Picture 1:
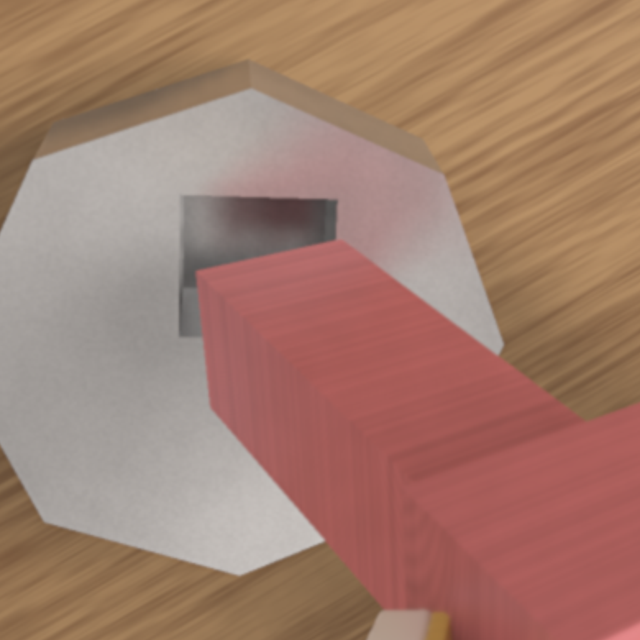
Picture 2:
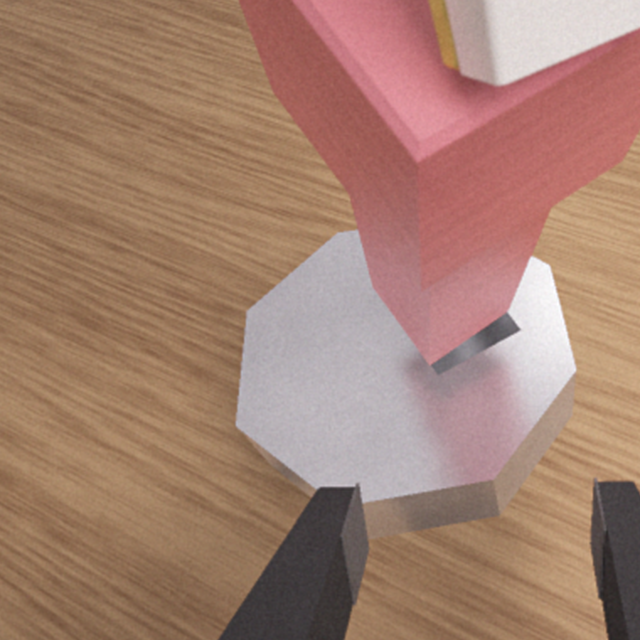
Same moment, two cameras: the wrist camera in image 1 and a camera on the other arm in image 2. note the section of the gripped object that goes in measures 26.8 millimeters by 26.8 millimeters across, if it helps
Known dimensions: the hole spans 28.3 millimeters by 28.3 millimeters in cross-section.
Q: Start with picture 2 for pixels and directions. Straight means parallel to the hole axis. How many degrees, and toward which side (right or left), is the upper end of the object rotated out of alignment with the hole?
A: 5° to the right
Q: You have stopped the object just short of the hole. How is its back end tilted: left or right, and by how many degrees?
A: Right, 5°
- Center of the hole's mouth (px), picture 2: [457, 319]
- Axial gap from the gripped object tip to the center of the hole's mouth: 15.5 mm
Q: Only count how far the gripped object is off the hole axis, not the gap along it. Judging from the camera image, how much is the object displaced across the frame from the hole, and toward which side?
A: 3.4 mm toward the left
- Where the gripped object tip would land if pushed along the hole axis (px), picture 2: [448, 331]
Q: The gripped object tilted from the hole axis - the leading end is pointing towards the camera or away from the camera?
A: Away
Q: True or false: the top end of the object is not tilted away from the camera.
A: True
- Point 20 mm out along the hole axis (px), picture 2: [449, 277]
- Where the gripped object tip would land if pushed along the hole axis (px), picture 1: [271, 289]
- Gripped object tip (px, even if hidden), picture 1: [274, 319]
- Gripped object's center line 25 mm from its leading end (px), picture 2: [443, 268]
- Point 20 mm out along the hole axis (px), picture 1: [261, 306]
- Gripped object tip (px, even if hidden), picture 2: [441, 300]
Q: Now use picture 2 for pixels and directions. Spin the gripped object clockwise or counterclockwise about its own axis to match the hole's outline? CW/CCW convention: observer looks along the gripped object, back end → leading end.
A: Clockwise
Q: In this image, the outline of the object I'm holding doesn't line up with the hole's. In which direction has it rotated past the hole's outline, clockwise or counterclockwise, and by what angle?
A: Counterclockwise, 6°.
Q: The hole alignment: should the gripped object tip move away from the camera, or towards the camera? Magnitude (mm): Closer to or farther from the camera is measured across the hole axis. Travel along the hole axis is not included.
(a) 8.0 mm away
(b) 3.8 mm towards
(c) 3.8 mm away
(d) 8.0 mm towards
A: c
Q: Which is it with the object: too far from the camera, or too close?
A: Too close to the camera, 3.8 mm.
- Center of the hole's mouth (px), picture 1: [258, 268]
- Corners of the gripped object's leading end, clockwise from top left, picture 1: [200, 273], [333, 244], [339, 361], [213, 396]
